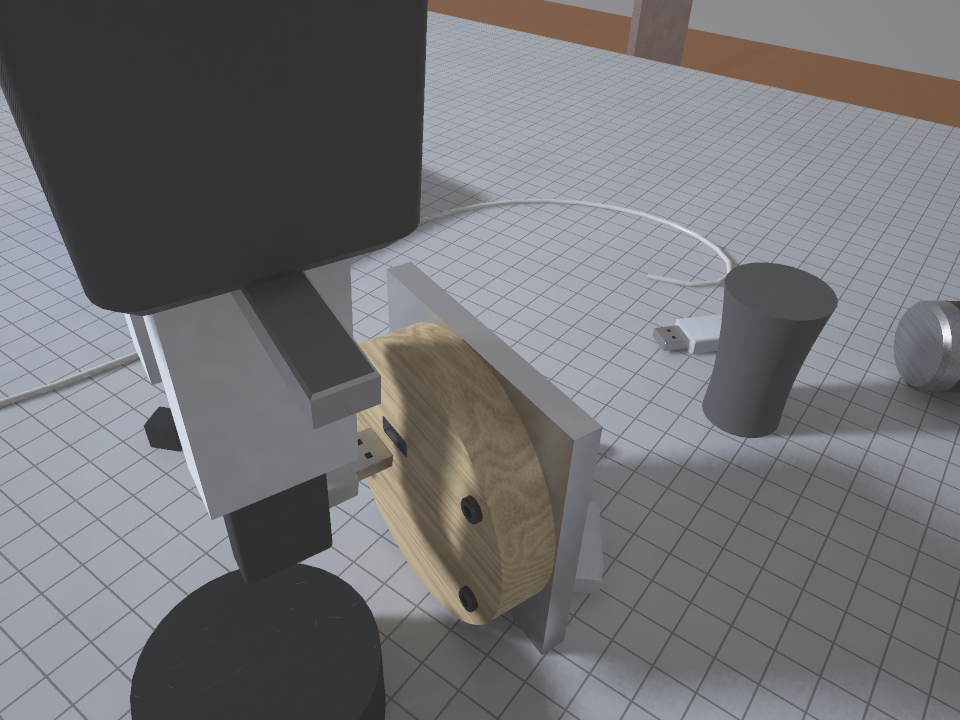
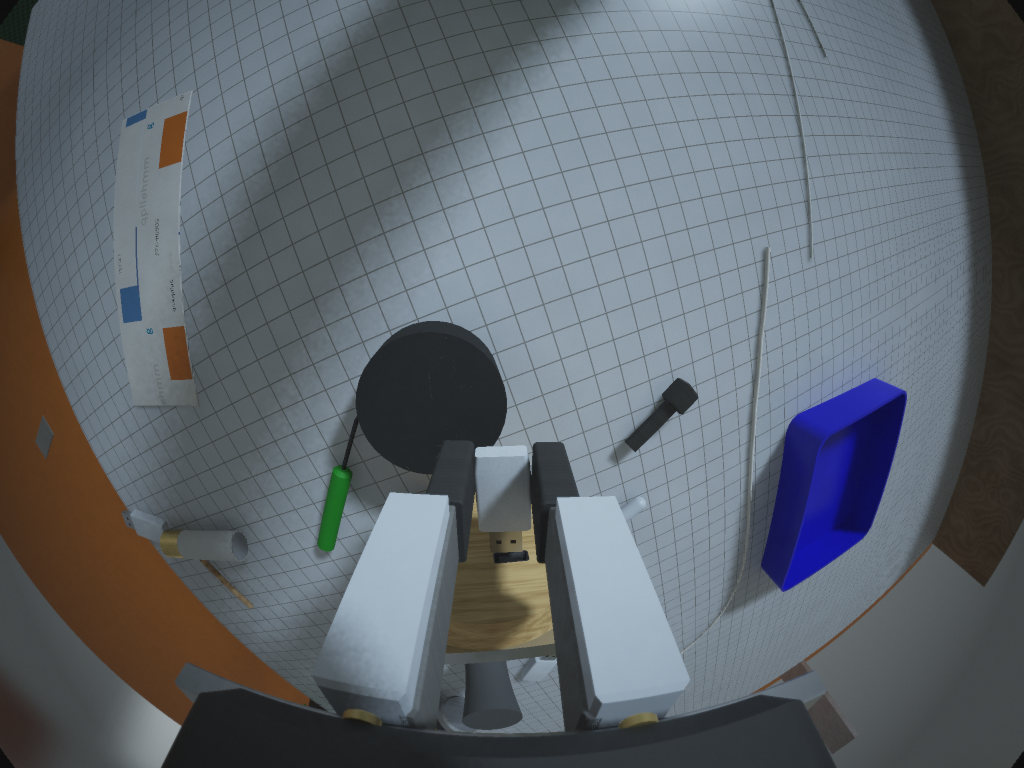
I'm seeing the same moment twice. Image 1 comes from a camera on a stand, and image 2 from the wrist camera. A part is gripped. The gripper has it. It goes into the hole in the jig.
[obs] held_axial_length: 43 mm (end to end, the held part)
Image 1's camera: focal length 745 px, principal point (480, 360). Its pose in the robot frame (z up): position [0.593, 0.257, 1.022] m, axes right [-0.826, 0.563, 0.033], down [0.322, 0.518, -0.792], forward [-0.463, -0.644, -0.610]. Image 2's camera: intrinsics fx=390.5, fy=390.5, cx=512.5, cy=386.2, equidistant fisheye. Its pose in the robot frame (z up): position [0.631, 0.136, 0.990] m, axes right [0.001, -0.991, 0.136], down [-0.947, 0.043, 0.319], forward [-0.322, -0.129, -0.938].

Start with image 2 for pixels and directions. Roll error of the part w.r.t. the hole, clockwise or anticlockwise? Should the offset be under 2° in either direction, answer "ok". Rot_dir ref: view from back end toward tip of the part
Clockwise
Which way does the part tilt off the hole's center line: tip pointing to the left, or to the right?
Right
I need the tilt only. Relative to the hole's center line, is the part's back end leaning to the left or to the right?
Left
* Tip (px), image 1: (381, 446)
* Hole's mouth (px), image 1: (394, 436)
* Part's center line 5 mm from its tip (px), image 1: (365, 453)
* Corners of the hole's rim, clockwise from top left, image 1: (383, 417), (405, 443), (406, 456), (384, 430)
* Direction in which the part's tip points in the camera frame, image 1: [0.80, -0.32, 0.50]
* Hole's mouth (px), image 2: (511, 556)
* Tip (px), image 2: (506, 548)
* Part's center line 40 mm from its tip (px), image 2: (501, 460)
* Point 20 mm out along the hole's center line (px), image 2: (511, 517)
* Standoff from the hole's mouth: 5.0 mm
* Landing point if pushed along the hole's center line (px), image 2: (506, 557)
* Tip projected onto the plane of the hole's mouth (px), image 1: (397, 439)
